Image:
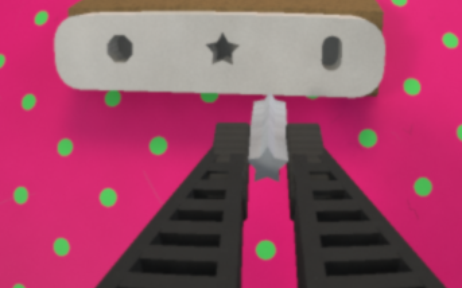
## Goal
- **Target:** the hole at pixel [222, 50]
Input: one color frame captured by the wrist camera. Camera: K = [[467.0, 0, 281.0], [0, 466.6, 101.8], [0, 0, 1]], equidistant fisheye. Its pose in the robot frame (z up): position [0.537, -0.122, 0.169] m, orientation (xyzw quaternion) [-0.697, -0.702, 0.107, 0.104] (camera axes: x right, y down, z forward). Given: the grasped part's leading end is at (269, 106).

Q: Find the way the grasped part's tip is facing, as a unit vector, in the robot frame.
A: [-0.59, -0.02, -0.81]
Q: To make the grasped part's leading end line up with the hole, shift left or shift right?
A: Left
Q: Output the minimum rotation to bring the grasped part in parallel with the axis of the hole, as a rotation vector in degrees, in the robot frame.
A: [1, -5, -1]
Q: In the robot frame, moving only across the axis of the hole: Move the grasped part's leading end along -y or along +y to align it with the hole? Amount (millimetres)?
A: -y, 16.6 mm
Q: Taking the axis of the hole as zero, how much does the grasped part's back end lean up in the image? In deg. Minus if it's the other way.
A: -5
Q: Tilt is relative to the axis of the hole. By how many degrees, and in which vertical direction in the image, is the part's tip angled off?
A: 5° up
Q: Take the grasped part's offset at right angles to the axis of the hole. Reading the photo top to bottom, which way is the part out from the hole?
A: Toward the bottom
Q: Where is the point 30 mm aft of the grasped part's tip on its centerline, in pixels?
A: (267, 149)
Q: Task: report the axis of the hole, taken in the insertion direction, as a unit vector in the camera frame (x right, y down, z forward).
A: [0.02, -0.24, 0.97]
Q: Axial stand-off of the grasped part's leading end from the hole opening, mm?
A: Hard to tell from nearly end-on: about 17 to 34 mm. A look from the side would help.
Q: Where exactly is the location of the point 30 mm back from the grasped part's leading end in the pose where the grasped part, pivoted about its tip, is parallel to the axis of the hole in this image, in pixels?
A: (264, 139)
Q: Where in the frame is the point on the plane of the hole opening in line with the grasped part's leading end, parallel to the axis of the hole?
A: (272, 92)
